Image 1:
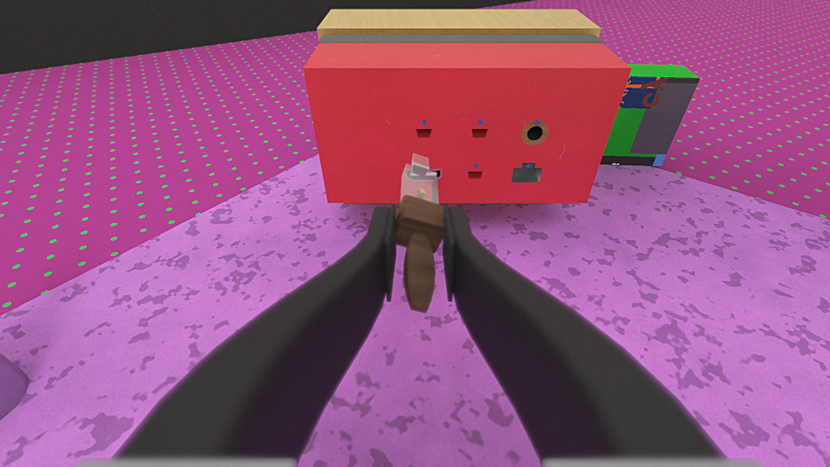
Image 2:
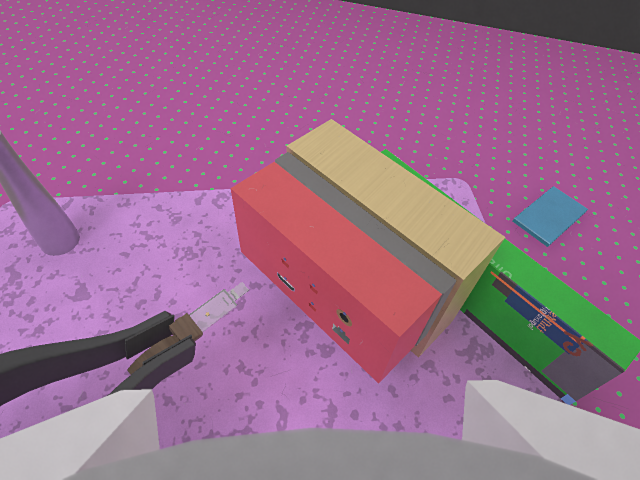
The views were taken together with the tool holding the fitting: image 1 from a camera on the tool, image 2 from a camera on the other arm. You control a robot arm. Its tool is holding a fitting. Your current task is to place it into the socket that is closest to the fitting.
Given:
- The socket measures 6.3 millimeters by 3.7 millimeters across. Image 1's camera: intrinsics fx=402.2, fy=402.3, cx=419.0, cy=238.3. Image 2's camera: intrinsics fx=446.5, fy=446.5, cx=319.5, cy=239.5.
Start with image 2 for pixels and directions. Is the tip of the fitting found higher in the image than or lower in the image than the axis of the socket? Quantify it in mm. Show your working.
Tip at (245, 286), socket at (285, 263)
Gap along the axis ≈ 25.6 mm
Pushed straight in, it lands at (283, 258)
Its miss has a component of 5.5 px toward the top of the picture
Scale that way ≈ 1.86 px/mm
Offset = 5.5 / 1.86 = 3.0 mm
Answer: 3.0 mm higher
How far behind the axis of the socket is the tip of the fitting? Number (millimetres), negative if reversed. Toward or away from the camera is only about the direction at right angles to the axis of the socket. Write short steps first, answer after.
Image 2: tip at (245, 286), socket at (285, 263)
Image 1: tip at (419, 159), socket at (423, 133)
Let g be the gap along the axis, d the offset away from image 2's camera, and s the offset downward in image 2
s ≈ -3.0 mm
In image 2 it looks 23.2 mm out along the axis: 0.93 g + 0.36 d = 23.2
In image 1 it looks 8.5 mm out along the axis: 0.44 g + 0.79 d + 0.43 s = 8.5
Solving: g = 25.7 mm, d = -1.9 mm
Answer: -1.9
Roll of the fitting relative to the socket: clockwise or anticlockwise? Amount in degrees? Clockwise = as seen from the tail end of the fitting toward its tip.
20 degrees clockwise
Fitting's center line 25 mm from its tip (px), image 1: (419, 201)
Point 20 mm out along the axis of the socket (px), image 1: (424, 158)
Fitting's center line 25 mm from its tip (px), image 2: (204, 317)
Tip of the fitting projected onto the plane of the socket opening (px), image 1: (419, 126)
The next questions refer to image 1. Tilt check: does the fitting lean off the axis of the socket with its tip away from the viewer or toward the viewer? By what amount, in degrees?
0 degrees
